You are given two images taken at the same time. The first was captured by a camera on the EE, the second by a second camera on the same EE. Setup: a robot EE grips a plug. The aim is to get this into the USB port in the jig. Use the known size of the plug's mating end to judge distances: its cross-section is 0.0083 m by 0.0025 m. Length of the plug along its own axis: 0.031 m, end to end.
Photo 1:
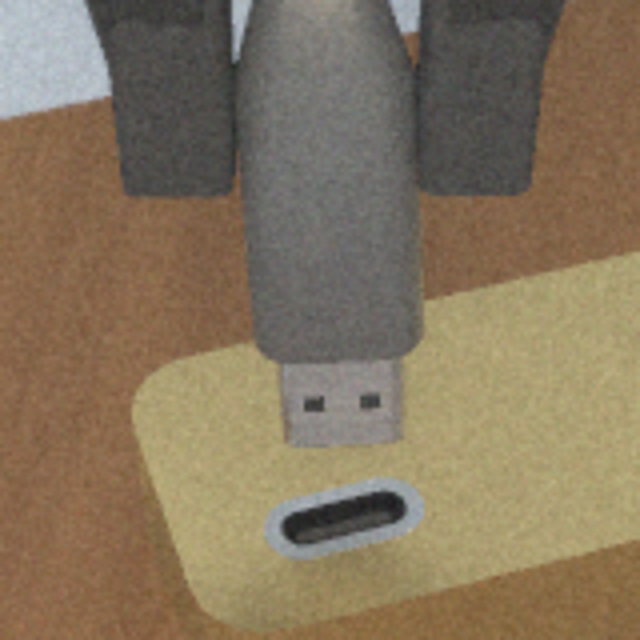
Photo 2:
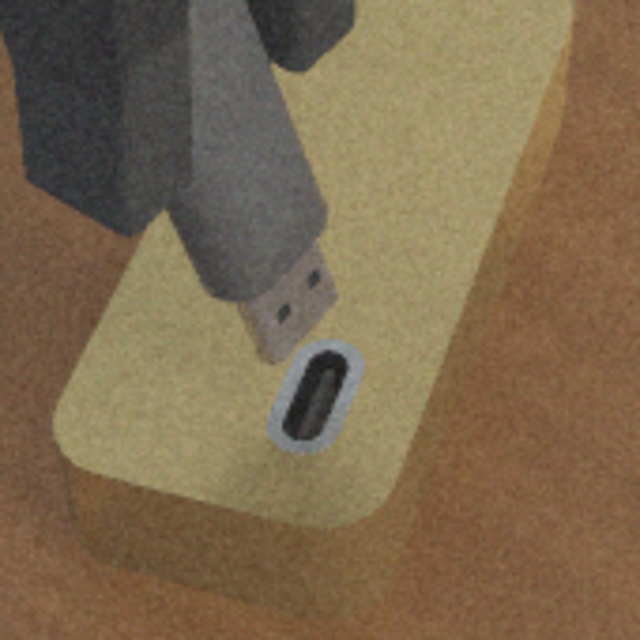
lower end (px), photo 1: (345, 439)
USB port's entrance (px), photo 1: (344, 518)
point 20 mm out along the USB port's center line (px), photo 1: (342, 307)
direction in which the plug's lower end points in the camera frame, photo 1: [0.06, 0.84, 0.54]
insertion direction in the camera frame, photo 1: [0.02, 0.61, 0.79]
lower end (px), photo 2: (300, 327)
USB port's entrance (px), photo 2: (316, 395)
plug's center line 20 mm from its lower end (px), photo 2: (202, 101)
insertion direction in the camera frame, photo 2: [0.08, 0.58, 0.81]
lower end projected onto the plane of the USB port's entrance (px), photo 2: (302, 386)
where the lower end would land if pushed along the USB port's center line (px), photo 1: (345, 503)
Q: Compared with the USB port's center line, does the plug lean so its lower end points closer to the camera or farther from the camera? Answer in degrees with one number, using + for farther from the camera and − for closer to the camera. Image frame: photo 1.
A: -20
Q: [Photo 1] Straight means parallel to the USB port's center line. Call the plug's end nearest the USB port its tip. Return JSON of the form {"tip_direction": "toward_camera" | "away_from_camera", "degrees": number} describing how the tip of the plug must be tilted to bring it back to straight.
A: {"tip_direction": "away_from_camera", "degrees": 20}
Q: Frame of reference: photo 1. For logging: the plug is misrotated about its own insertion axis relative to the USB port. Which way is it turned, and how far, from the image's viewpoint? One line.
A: clockwise 17 degrees
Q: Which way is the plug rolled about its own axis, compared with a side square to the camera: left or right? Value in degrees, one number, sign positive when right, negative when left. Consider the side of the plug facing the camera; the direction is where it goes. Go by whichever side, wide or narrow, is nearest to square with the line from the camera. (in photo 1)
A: -2
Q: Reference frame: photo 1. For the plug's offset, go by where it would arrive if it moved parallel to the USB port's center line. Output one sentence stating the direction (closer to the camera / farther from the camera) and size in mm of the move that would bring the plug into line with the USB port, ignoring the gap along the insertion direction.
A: Move it 1.3 mm closer to the camera.
